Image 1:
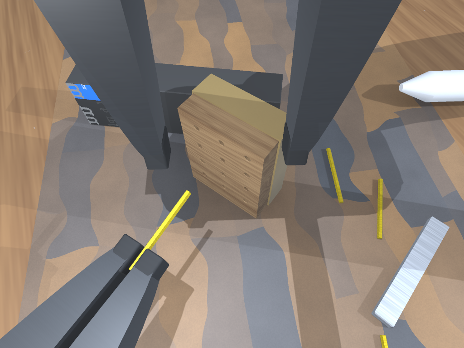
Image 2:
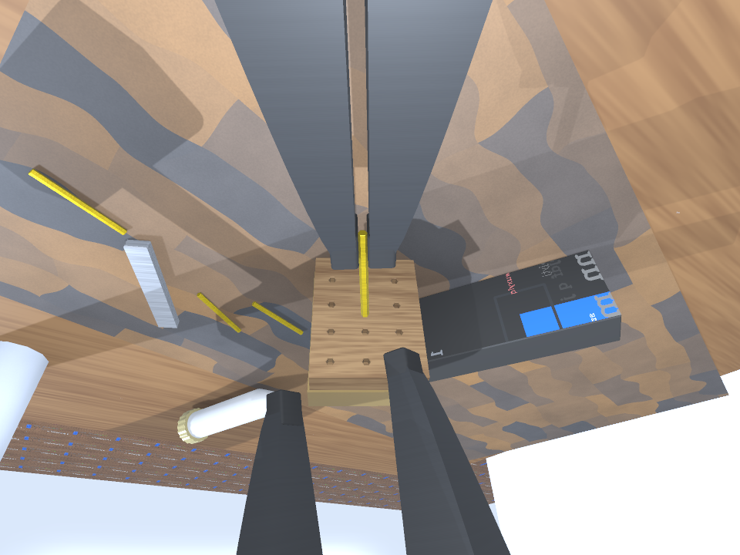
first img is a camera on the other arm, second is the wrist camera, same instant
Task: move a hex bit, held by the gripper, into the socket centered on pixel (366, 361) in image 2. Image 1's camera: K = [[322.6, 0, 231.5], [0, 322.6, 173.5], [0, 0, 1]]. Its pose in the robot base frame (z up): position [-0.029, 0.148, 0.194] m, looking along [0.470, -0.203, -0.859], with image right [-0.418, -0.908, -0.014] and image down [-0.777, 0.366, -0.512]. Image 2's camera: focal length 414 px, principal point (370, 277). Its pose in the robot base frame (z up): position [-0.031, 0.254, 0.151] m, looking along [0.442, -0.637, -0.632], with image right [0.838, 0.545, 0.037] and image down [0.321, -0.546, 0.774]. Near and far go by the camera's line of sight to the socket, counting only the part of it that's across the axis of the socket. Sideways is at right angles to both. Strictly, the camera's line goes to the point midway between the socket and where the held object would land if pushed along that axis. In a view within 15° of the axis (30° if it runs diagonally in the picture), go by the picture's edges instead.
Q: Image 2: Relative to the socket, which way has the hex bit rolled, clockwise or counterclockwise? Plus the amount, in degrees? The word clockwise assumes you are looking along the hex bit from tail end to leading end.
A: Can't tell exactly from this view: probably between 30.0° clockwise and 7.0° counterclockwise. A closer look or another angle would help.
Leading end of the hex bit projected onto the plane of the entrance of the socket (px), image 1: (225, 151)
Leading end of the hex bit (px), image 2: (365, 314)
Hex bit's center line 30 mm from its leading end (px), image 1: (150, 244)
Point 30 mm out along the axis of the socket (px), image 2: (371, 324)
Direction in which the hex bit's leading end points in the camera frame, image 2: [0.01, 0.68, 0.73]
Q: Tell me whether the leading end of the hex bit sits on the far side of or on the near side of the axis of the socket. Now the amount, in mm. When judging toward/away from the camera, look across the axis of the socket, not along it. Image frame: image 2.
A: Far side, 5.1 mm
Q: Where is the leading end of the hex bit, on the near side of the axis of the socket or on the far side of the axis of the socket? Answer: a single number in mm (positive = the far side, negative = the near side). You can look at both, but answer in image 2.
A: 5.1
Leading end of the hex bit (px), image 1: (188, 191)
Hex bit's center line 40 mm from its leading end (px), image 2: (362, 240)
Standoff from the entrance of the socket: 29.0 mm
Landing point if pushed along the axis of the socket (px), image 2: (360, 350)
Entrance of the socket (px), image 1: (221, 143)
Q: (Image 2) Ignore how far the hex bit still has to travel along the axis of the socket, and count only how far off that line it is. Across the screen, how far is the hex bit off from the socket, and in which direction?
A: 3.2 mm to the left
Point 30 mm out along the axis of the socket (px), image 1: (181, 185)
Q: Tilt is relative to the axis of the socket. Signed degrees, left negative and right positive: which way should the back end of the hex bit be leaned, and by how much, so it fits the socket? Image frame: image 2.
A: +5.4°
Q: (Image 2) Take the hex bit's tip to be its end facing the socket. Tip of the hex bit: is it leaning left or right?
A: Right.
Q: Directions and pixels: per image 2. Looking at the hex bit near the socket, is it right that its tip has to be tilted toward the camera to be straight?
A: No
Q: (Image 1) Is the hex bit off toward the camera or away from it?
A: away
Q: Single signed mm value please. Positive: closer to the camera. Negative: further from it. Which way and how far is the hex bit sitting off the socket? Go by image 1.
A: -4.0
